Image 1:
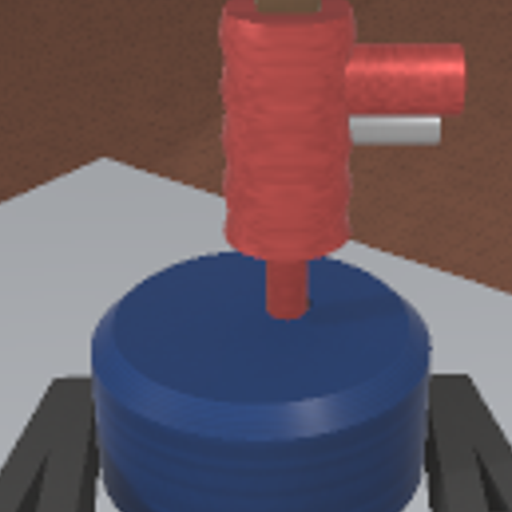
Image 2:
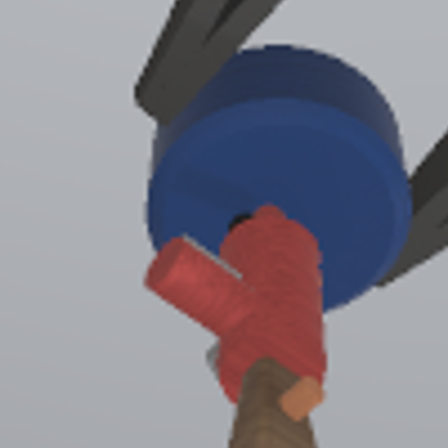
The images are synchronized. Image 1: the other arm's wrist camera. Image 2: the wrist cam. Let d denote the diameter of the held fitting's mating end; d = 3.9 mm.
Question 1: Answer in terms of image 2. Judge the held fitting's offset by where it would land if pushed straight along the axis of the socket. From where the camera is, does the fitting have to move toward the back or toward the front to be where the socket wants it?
back

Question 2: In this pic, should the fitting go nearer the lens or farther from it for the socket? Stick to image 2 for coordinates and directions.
Farther

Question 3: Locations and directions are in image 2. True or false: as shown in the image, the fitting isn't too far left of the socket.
True
